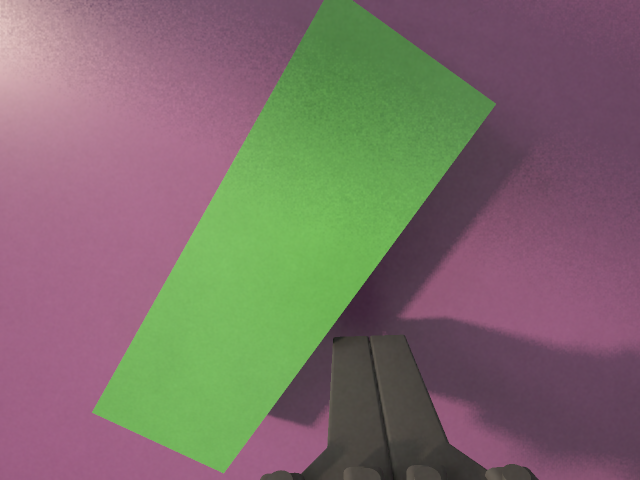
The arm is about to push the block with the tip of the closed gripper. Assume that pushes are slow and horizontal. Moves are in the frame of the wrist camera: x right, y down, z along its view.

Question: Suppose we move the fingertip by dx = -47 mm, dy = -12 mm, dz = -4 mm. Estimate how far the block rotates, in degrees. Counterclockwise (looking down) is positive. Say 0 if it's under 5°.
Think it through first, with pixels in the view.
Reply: The push goes from [369, 371] to [201, 331].
In the view, it goes mostly left.
The center of mass is at [272, 257]. Projected to the push's height, it's at [270, 265].
The push's line passes below the center of mass.
Pushing left, below the center of mass, turns it clockwise.
Answer: -33
